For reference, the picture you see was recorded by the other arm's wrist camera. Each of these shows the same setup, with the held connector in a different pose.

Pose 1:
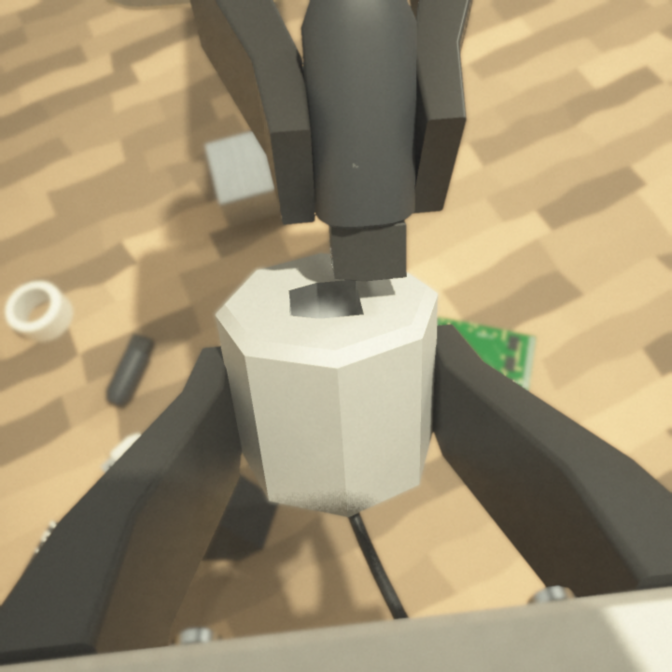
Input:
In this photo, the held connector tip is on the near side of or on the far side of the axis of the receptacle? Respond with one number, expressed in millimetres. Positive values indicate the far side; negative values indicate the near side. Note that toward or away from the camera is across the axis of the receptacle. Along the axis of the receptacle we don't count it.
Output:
2

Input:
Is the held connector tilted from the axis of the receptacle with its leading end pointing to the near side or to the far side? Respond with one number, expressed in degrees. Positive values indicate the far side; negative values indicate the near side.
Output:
0
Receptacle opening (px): (324,299)
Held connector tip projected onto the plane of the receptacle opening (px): (367,291)
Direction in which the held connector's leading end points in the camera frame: [0.06, 0.85, 0.53]

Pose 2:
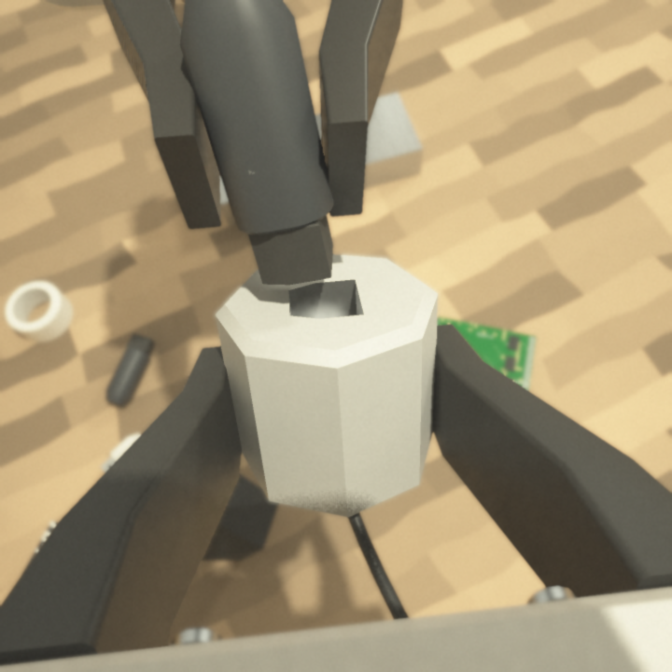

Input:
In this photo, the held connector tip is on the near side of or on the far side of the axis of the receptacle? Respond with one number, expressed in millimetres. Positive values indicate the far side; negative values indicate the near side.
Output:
1
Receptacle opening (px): (324,299)
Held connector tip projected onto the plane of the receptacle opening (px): (302,297)
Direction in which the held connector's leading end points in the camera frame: [0.20, 0.83, 0.52]

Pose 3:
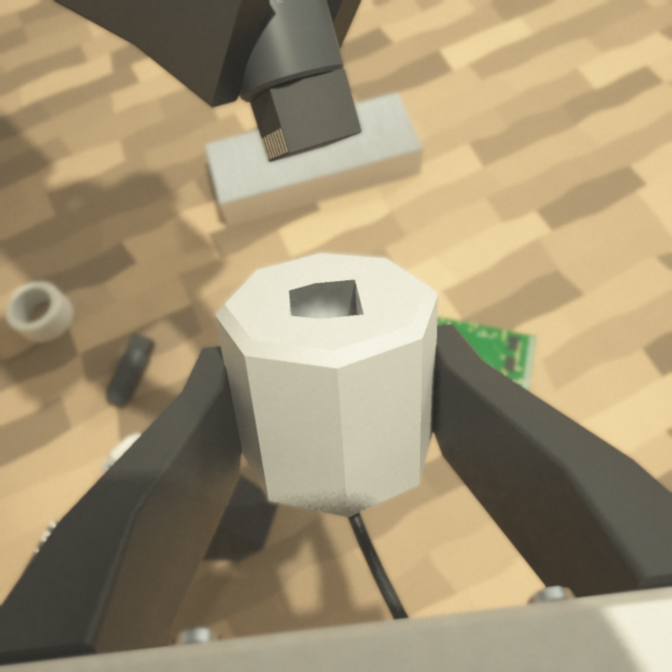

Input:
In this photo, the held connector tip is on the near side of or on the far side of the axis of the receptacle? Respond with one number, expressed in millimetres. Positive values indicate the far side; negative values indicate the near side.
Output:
3

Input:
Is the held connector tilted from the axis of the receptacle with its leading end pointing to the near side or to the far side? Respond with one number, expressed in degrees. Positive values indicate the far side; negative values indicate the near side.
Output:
-17
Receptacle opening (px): (324,299)
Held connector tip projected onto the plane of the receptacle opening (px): (323,291)
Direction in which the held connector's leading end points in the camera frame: [0.29, 0.92, 0.26]

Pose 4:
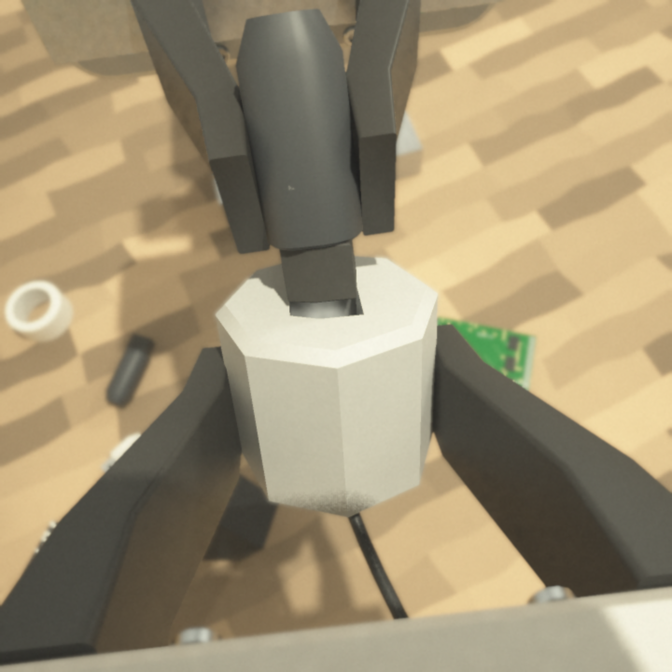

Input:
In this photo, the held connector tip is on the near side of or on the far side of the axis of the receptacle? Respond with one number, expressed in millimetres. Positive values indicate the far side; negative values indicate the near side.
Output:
1

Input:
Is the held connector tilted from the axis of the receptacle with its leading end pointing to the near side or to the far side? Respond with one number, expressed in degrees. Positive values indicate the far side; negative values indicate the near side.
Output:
-7
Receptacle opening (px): (324,299)
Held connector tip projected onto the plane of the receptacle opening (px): (324,295)
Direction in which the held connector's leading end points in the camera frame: [0.13, 0.90, 0.42]

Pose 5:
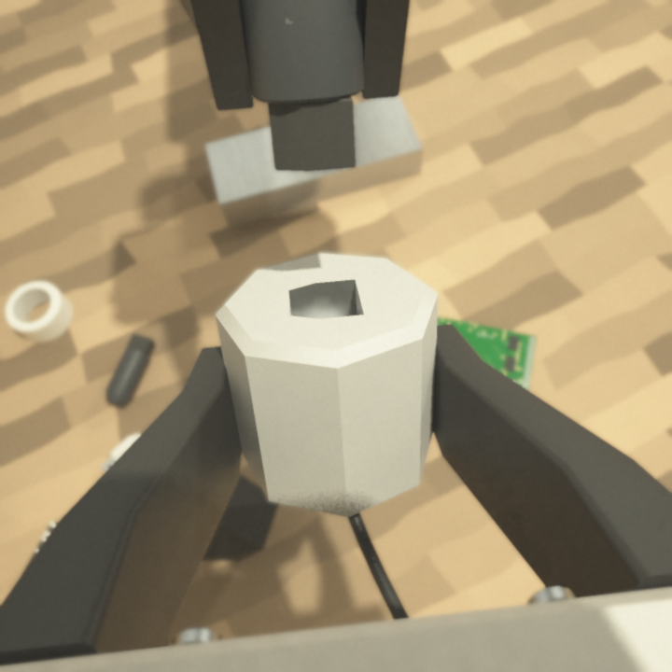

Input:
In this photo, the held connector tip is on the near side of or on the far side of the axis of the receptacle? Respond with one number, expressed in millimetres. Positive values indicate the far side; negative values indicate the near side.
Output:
0

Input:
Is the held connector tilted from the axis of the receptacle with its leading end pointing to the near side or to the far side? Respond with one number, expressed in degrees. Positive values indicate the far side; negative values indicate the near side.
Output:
0
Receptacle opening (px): (324,299)
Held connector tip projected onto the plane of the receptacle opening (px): (324,299)
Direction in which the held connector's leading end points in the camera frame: [0.06, 0.85, 0.53]

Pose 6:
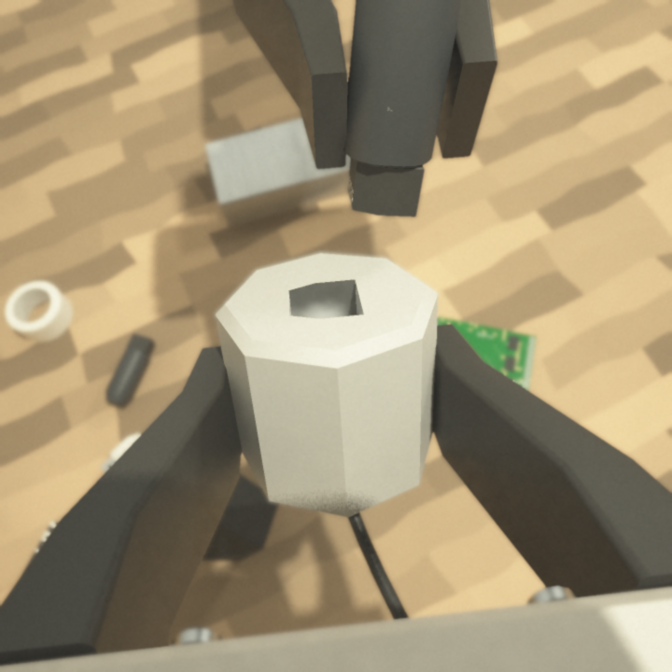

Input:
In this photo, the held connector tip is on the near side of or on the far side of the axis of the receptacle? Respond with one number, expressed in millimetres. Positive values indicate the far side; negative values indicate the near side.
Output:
19

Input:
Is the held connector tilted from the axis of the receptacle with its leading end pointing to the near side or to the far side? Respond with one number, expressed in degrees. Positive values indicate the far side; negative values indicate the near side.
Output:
6
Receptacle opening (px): (324,299)
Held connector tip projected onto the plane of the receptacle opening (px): (380,252)
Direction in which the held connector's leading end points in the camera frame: [-0.08, 0.79, 0.61]

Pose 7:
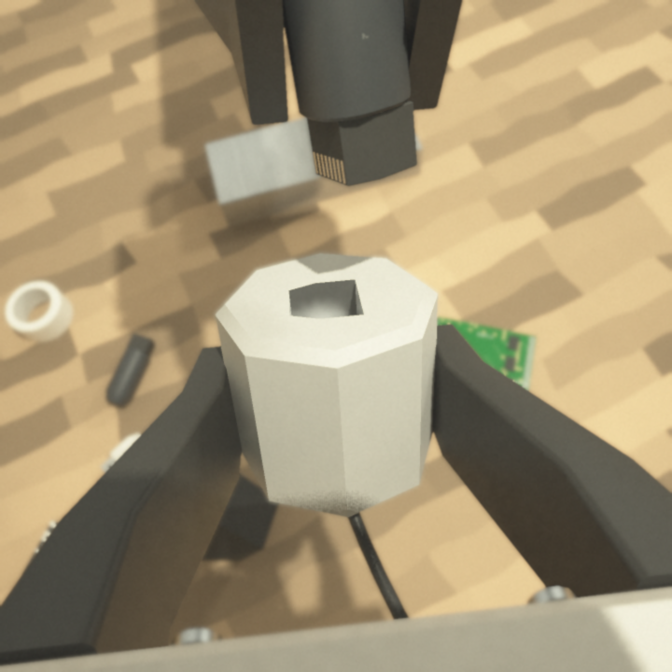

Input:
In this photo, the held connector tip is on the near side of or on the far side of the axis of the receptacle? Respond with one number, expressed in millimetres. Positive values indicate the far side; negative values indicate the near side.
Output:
0

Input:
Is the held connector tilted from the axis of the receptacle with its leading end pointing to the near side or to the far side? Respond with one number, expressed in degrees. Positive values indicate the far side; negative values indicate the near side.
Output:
1
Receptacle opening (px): (324,299)
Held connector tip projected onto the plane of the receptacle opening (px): (366,295)
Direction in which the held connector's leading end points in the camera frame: [0.14, 0.83, 0.54]
